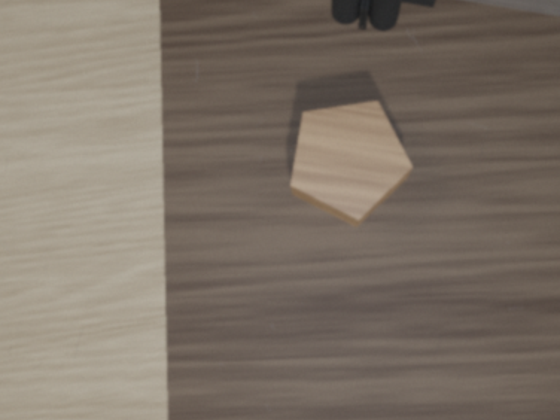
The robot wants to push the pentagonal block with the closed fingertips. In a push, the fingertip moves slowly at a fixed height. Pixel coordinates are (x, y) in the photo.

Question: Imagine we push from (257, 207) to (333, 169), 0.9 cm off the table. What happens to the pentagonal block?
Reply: It slides along with almost no turn.

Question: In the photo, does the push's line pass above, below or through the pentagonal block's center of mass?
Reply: Through it
